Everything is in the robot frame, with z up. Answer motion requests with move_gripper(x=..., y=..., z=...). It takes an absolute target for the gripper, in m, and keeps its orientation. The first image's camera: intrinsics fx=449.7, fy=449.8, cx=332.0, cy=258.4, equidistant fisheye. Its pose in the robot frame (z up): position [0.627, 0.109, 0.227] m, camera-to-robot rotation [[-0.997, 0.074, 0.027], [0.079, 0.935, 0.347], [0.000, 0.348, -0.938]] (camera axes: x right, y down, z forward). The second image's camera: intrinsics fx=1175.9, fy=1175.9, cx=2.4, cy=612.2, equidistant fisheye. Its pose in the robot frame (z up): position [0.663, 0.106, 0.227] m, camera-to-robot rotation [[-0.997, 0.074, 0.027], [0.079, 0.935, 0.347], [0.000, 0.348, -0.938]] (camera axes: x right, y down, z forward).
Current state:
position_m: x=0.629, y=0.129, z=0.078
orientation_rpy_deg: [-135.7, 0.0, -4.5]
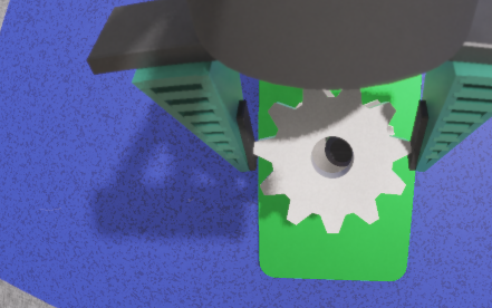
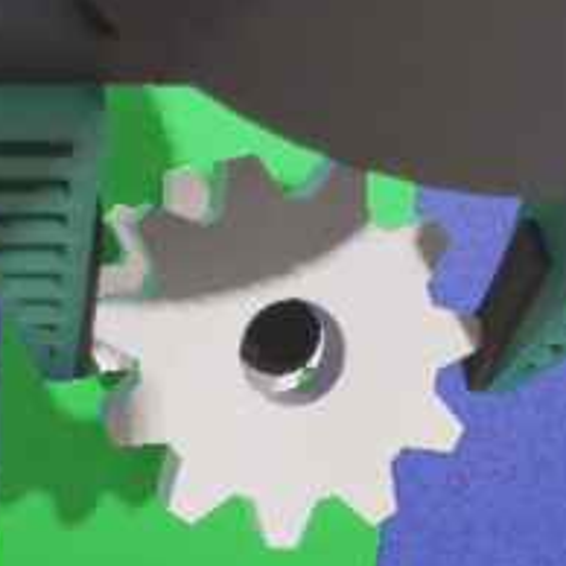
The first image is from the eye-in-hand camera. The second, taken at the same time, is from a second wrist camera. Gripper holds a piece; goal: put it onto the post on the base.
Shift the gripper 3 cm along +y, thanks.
move_gripper(x=0.629, y=0.159, z=0.078)
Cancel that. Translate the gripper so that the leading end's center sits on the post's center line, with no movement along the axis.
move_gripper(x=0.625, y=0.129, z=0.078)
